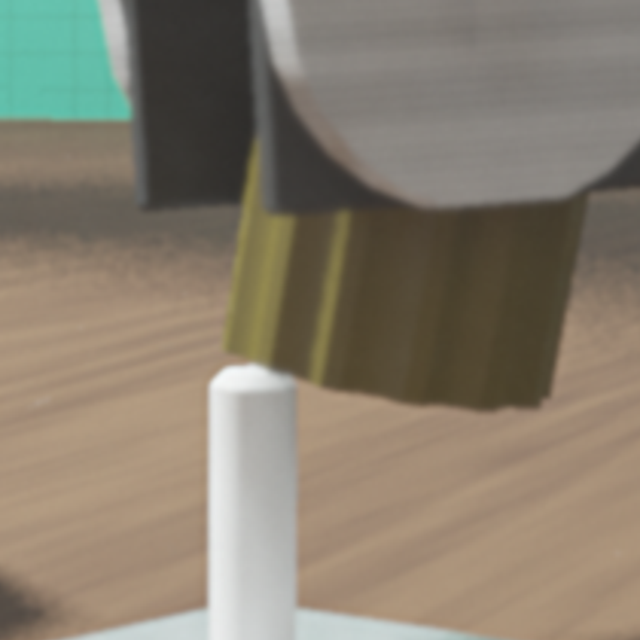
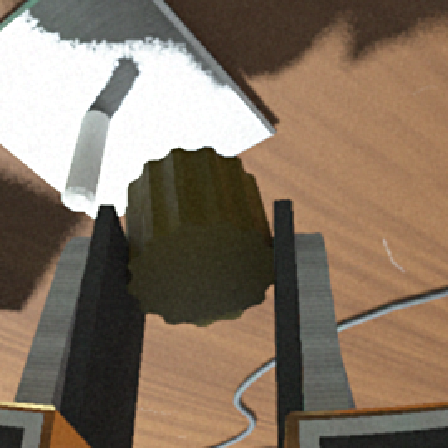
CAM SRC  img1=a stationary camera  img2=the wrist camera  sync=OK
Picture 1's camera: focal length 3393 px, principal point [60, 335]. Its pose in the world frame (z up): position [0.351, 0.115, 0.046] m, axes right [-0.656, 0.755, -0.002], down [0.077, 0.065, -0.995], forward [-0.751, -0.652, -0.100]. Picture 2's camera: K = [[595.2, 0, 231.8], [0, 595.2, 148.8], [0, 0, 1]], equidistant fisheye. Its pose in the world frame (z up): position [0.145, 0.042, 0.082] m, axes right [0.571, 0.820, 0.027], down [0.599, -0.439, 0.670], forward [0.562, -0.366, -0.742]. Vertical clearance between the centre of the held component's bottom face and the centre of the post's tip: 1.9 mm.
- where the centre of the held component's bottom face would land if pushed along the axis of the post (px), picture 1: [384, 402]
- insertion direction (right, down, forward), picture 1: [0.00, 0.99, 0.10]
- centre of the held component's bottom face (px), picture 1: [384, 369]
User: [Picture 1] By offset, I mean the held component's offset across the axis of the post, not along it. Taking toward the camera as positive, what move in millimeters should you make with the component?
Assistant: -16 mm
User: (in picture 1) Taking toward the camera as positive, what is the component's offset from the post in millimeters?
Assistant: 16 mm
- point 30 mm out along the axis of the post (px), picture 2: [44, 386]
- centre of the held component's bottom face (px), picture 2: [191, 200]
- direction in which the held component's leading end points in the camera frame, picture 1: [-0.15, 0.97, 0.19]
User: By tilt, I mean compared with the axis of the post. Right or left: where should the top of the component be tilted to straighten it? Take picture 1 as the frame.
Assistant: left
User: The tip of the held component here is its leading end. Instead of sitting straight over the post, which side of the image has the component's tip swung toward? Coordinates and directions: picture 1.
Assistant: Left
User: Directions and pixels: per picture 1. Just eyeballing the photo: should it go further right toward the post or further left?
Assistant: It should go further left.
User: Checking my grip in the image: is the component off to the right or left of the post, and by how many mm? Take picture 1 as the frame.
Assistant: Right, 8 mm
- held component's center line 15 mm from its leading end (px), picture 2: [203, 276]
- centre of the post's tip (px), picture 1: [254, 371]
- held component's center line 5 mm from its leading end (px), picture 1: [399, 284]
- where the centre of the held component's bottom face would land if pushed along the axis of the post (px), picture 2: [192, 190]
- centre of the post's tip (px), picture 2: [78, 203]
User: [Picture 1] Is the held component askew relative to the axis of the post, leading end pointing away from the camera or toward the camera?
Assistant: away
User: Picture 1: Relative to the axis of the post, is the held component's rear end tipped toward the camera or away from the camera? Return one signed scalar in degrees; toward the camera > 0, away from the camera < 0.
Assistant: 4.4
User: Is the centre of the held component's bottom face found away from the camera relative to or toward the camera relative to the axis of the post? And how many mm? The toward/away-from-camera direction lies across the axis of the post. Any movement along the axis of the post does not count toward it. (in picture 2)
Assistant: toward, 6 mm
